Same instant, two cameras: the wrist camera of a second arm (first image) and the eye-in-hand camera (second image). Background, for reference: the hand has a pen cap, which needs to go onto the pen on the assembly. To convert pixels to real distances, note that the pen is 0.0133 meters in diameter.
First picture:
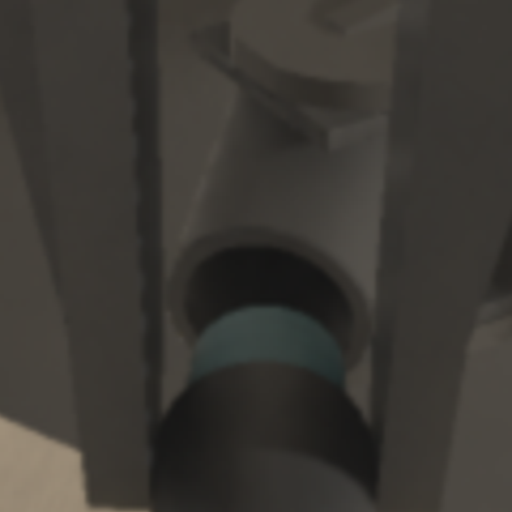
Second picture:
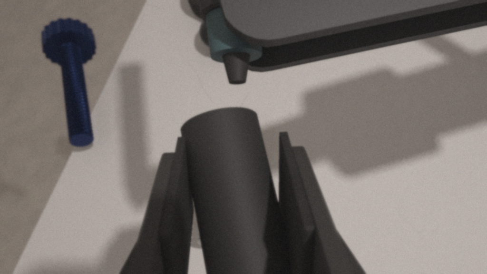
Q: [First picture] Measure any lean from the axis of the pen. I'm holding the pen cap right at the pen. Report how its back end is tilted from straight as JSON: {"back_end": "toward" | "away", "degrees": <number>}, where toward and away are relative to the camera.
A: {"back_end": "toward", "degrees": 9}
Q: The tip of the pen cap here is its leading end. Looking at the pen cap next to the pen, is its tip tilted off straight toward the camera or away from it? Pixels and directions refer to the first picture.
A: Its tip is tilted off away from the camera.
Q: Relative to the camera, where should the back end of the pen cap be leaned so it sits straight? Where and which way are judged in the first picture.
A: Away from the camera
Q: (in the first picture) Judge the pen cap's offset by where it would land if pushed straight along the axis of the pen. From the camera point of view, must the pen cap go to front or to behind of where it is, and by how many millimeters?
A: To front, 4.7 mm
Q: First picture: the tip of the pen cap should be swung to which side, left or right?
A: right
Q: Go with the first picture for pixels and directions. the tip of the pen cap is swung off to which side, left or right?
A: left
